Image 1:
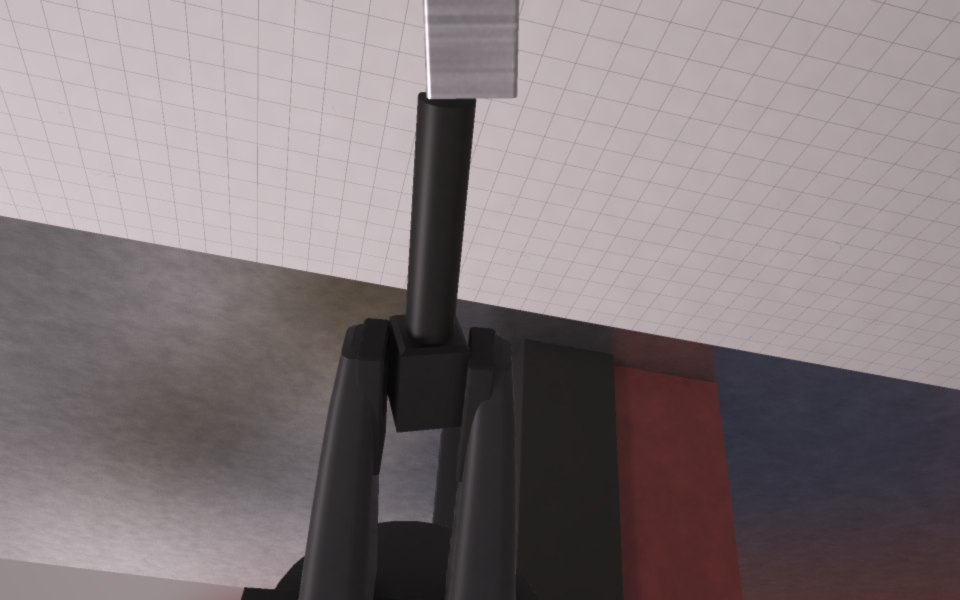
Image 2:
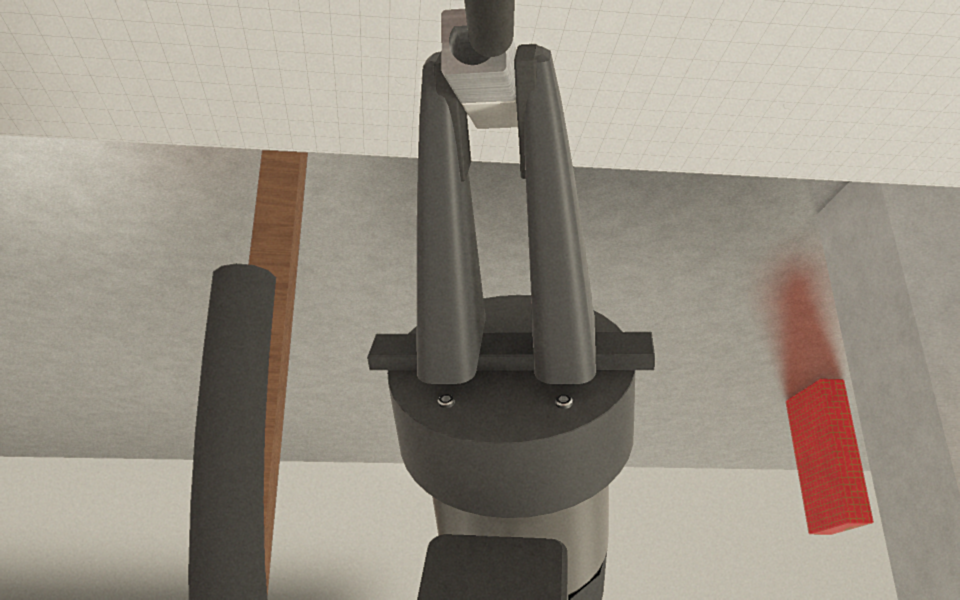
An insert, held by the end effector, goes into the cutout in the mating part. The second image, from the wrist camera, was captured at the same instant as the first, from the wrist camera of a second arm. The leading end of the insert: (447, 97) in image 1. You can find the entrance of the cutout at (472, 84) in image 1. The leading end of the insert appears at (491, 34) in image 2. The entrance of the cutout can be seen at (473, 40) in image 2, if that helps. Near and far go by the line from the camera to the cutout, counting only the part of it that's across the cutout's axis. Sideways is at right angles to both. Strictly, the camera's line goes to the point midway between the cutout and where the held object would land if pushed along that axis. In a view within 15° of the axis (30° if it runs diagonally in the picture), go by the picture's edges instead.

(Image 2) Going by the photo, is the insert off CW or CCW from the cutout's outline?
It's off 15° CW.

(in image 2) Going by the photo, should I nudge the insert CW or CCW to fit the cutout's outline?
Nudge it 15° CCW.

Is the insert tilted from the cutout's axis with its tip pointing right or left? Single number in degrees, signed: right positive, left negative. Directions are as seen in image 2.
-5

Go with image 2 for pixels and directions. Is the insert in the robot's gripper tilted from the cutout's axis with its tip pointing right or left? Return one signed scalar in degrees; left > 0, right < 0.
5
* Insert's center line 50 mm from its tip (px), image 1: (428, 342)
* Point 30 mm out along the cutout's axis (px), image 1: (473, 245)
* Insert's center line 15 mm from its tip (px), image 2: (489, 8)
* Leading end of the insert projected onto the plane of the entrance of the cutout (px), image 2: (492, 38)
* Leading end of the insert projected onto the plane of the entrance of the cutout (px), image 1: (446, 84)

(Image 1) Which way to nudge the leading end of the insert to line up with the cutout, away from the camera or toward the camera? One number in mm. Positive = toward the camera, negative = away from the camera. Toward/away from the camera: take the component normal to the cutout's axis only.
0.4

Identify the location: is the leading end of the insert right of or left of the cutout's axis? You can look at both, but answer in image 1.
Left

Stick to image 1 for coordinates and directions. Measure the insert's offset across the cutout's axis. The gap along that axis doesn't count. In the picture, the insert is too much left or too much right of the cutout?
Too much left
